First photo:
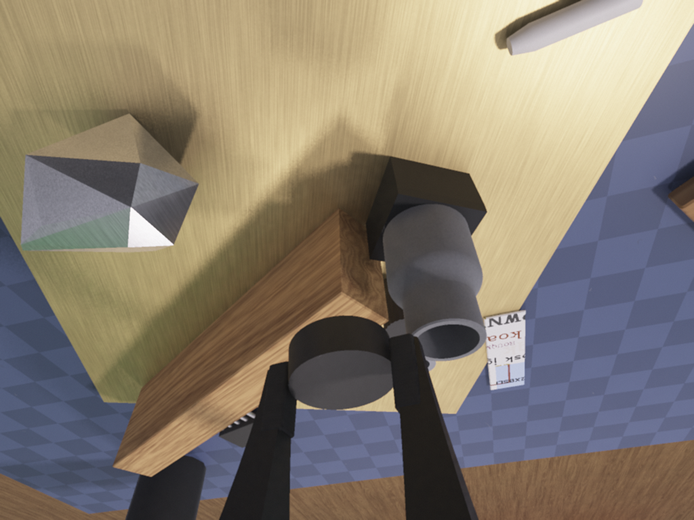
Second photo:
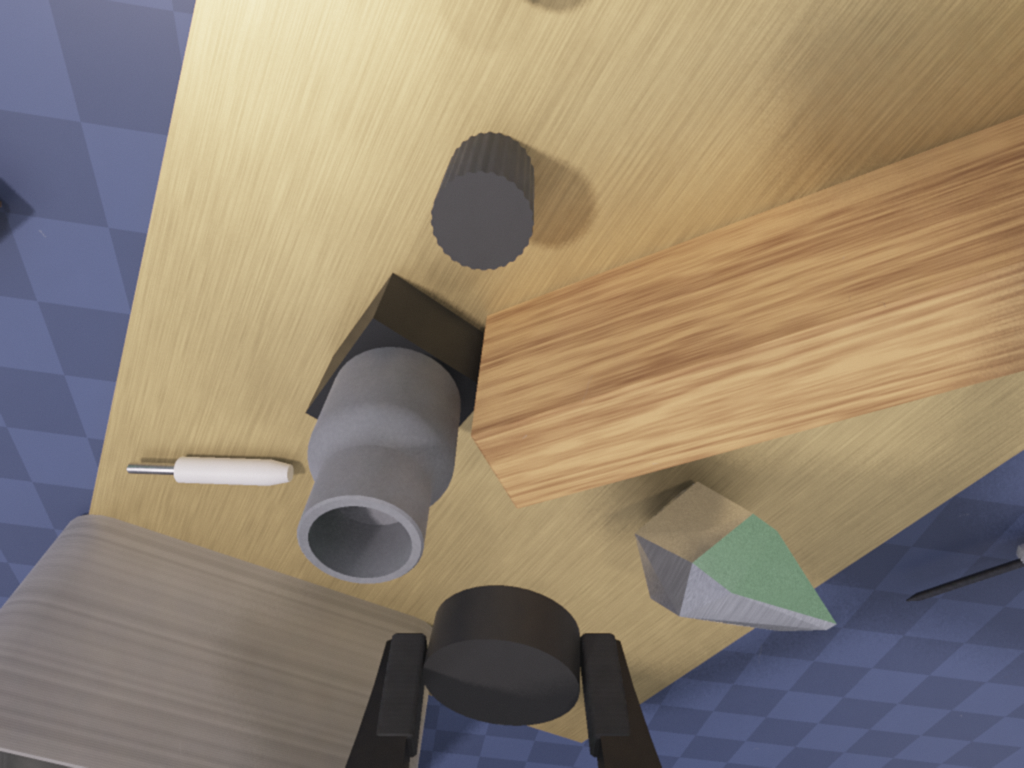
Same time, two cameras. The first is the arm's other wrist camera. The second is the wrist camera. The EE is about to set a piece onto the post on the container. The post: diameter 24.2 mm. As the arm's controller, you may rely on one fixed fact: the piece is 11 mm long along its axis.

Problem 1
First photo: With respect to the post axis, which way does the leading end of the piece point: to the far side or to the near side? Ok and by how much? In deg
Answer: Far side, 3°
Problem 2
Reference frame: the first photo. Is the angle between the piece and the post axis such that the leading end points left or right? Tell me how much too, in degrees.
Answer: Left, 6°
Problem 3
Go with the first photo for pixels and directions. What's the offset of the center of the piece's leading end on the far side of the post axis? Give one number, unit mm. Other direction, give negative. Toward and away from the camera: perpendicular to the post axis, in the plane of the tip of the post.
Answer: -11.3
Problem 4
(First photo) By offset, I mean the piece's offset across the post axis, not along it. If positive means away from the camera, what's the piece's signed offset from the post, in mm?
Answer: -11.3 mm
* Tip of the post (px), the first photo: (447, 342)
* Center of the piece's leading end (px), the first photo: (339, 347)
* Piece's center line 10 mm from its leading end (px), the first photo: (342, 378)
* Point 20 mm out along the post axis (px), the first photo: (460, 405)
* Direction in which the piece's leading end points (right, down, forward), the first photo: [-0.09, -0.67, 0.74]
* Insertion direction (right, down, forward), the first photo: [0.00, -0.73, 0.69]
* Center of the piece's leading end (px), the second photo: (506, 630)
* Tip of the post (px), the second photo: (360, 543)
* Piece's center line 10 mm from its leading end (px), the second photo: (500, 678)
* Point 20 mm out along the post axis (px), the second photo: (336, 637)
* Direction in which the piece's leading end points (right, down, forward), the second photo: [0.11, -0.57, 0.82]
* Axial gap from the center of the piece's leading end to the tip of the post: 5.6 mm
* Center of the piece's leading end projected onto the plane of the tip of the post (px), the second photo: (506, 606)
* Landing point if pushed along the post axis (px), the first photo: (339, 331)
